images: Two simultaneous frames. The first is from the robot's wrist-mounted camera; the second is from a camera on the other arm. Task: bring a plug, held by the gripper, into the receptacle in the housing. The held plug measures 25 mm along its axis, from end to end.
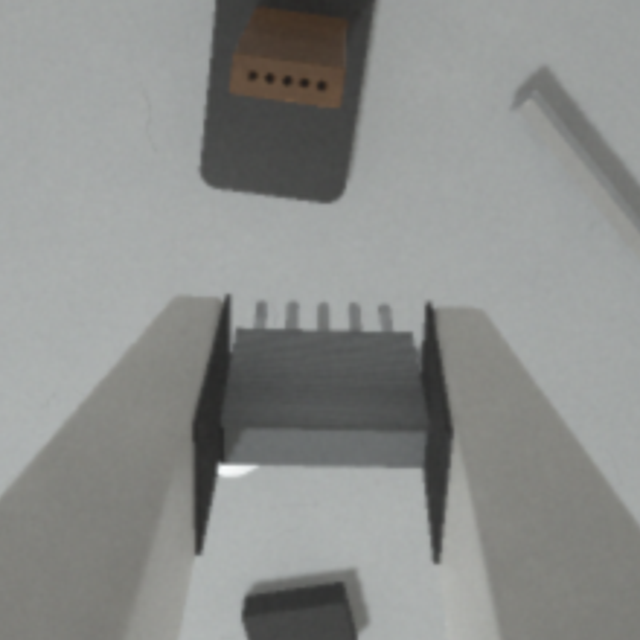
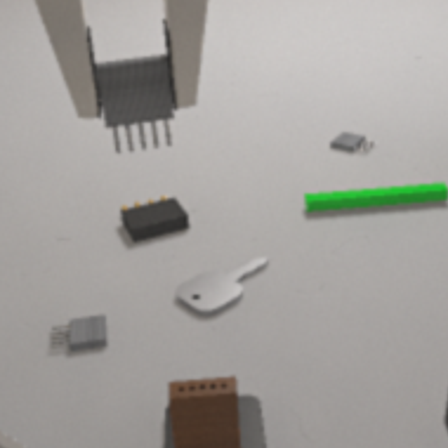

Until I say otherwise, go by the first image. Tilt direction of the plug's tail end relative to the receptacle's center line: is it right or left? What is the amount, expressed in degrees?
1.8° right

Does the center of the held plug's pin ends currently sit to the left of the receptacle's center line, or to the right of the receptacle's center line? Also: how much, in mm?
9.9 mm right

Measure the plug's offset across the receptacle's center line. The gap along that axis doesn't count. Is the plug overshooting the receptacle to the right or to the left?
right

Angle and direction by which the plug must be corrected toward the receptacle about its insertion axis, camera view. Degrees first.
5.7° clockwise

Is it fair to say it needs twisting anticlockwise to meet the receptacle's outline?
No
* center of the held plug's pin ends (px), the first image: [323, 307]
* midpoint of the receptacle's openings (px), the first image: [287, 80]
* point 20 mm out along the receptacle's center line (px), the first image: [280, 110]
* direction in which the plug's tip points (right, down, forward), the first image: [-0.03, -0.36, 0.93]
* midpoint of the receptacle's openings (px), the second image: [202, 387]
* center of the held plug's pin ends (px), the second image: [144, 149]
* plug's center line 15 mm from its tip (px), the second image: [136, 98]
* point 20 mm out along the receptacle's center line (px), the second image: [197, 339]
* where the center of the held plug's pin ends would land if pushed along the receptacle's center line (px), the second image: [172, 386]
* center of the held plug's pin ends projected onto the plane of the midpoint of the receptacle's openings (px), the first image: [335, 94]
